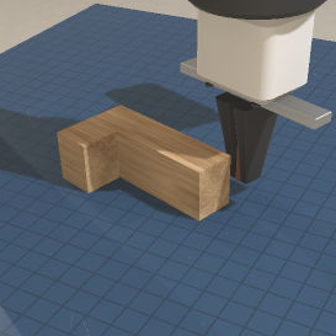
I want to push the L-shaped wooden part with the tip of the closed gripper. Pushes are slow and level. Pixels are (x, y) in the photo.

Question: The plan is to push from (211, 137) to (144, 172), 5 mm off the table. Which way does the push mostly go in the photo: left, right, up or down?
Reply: left

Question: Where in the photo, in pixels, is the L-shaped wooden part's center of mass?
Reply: (142, 158)

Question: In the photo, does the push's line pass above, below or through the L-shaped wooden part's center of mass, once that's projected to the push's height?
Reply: Through it

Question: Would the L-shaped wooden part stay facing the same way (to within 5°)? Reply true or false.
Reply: true
